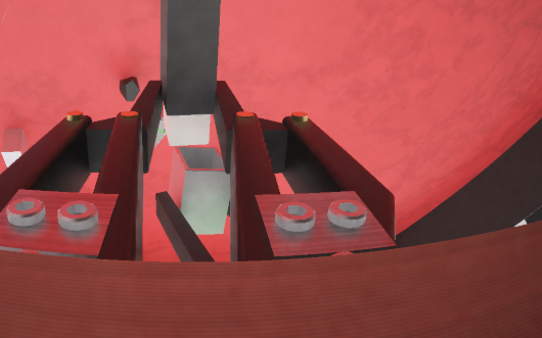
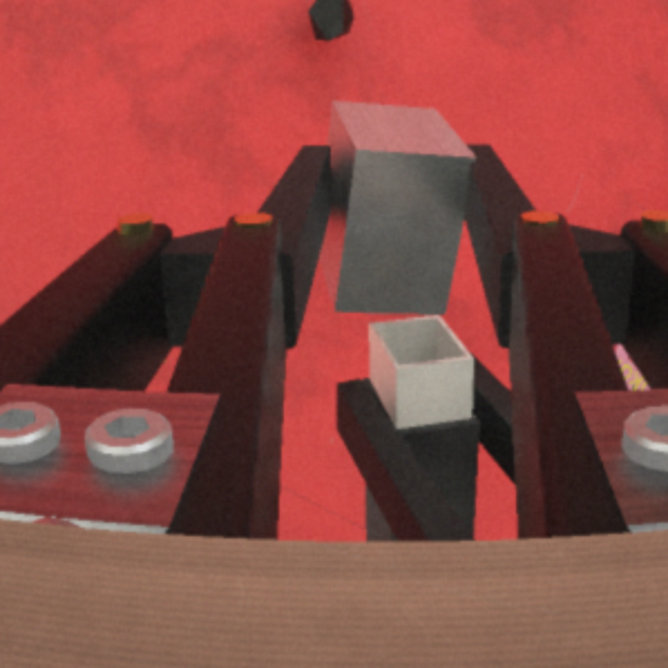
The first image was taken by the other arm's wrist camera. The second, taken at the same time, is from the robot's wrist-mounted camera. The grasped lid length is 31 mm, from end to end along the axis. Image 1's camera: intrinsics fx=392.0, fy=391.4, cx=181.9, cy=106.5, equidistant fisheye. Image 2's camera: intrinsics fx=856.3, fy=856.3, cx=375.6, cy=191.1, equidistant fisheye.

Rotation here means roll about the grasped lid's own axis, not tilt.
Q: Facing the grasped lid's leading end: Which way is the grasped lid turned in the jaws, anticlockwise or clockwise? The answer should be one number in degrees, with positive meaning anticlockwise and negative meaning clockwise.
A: -12
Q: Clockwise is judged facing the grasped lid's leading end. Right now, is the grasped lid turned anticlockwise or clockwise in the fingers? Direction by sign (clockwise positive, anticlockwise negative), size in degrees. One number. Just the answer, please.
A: 12
